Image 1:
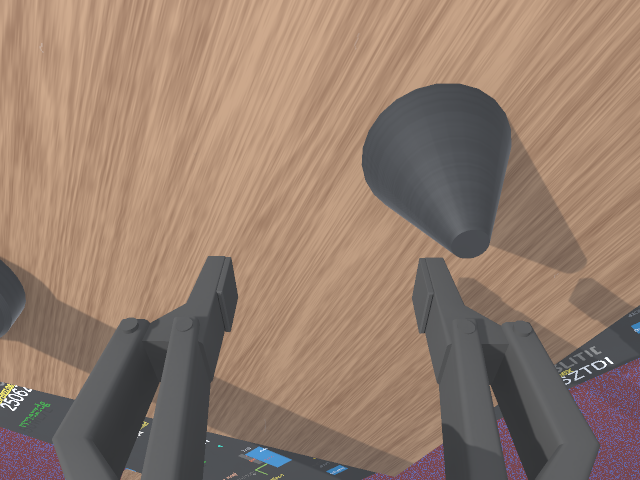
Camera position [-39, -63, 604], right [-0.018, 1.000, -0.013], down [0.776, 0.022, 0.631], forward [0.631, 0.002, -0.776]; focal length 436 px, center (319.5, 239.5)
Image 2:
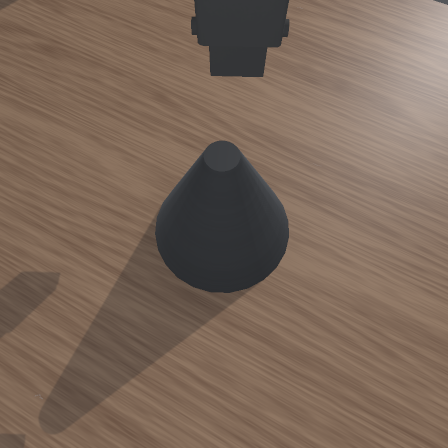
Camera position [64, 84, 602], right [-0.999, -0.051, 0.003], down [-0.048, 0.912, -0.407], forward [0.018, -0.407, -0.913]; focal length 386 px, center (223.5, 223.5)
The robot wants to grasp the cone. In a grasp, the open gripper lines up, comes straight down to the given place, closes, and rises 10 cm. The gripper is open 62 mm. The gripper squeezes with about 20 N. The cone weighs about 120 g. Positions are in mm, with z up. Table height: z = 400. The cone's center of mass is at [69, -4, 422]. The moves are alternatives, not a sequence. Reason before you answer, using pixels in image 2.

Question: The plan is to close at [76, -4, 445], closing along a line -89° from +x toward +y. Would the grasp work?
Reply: Open fingertips: [203, 250] and [209, 133]
Their height above the table: 45 mm
Way in: clear.
The fingers overlap it by 27 mm from their tips.
Width at the pads: 36 mm
Once gripped, the pads press on it about 25° from head-on.
Weight: about 120 g
Center of mass: [222, 210], 7 mm horizontally from the middle of where it's gripped
The pads can hold that.
Answer: Yes

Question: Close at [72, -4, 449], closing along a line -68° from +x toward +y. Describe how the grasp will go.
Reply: Open fingertips: [195, 130] and [240, 242]
Their height above the table: 49 mm
Way in: clear.
The fingers overlap it by 23 mm from their tips.
Width at the pads: 33 mm
Once gripped, the pads press on it about 25° from head-on.
Weight: about 120 g
Center of mass: [222, 210], 3 mm horizontally from the middle of where it's gripped
The pads can hold that.
Answer: It's held firmly, and lifts cleanly.

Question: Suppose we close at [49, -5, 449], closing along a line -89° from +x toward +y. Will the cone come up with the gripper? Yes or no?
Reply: Open fingertips: [266, 247] and [264, 128]
Their height above the table: 49 mm
Way in: clear.
The fingers overlap it by 15 mm from their tips.
They meet a corner or a slope.
That's too steep for friction to hold.
Answer: No

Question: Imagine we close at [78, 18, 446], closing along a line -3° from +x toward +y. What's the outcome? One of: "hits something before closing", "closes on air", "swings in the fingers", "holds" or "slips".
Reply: Open fingertips: [131, 222] and [270, 236]
Their height above the table: 46 mm
Way in: clear.
The fingers overlap it by 15 mm from their tips.
They meet a corner or a slope.
That's too steep for friction to hold.
Answer: slips

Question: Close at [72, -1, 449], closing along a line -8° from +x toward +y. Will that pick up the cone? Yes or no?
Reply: Open fingertips: [150, 176] and [284, 200]
Their height above the table: 49 mm
Way in: clear.
The fingers overlap it by 23 mm from their tips.
Width at the pads: 33 mm
Once gripped, the pads press on it about 25° from head-on.
Weight: about 120 g
Center of mass: [222, 210], 3 mm horizontally from the middle of where it's gripped
The pads can hold that.
Answer: Yes

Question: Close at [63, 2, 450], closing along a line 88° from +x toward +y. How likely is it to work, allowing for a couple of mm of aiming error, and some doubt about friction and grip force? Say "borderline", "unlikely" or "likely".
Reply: Open fingertips: [229, 259] and [239, 137]
Their height above the table: 50 mm
Way in: clear.
The fingers overlap it by 22 mm from their tips.
Width at the pads: 32 mm
Once gripped, the pads press on it about 25° from head-on.
Weight: about 120 g
Center of mass: [222, 210], 5 mm horizontally from the middle of where it's gripped
The pads can hold that.
Answer: likely

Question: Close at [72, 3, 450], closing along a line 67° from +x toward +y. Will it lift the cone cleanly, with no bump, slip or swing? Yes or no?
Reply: Open fingertips: [181, 255] and [242, 144]
Their height above the table: 50 mm
Way in: clear.
The fingers overlap it by 22 mm from their tips.
Width at the pads: 32 mm
Once gripped, the pads press on it about 25° from head-on.
Weight: about 120 g
Center of mass: [222, 210], 1 mm horizontally from the middle of where it's gripped
The pads can hold that.
Answer: Yes

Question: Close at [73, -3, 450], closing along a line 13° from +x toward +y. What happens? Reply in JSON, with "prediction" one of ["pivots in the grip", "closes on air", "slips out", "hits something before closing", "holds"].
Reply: Open fingertips: [145, 193] and [280, 173]
Their height above the table: 50 mm
Way in: clear.
The fingers overlap it by 22 mm from their tips.
Width at the pads: 32 mm
Once gripped, the pads press on it about 25° from head-on.
Weight: about 120 g
Center of mass: [222, 210], 0 mm horizontally from the middle of where it's gripped
The pads can hold that.
Answer: {"prediction": "holds"}
